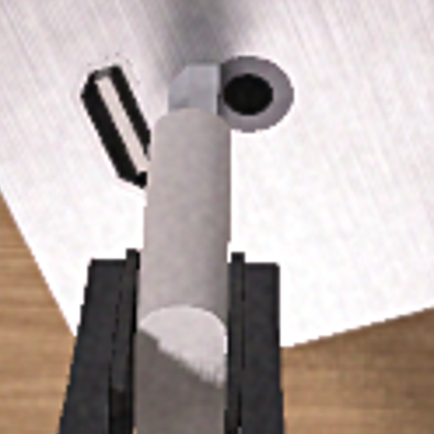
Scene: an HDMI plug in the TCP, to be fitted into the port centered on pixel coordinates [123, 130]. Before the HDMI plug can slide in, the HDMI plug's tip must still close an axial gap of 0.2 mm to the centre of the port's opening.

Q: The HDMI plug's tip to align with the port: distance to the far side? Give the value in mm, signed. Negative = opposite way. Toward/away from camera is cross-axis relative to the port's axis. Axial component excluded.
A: +2

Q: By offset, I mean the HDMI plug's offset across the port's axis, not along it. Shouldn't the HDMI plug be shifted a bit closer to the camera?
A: No

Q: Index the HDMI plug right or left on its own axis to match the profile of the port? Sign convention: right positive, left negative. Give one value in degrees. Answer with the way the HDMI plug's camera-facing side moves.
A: -21

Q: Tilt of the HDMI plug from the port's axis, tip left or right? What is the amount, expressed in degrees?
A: 1° left

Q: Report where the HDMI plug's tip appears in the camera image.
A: (193, 125)

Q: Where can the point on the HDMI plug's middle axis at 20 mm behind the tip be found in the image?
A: (186, 265)

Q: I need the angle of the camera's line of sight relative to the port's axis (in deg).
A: 36

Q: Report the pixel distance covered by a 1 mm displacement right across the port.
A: 10.6

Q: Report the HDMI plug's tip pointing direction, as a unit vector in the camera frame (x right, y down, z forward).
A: [-0.02, -0.44, 0.90]

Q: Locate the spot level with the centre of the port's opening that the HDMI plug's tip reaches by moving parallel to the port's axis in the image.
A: (193, 123)

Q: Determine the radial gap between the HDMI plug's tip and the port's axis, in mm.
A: 7
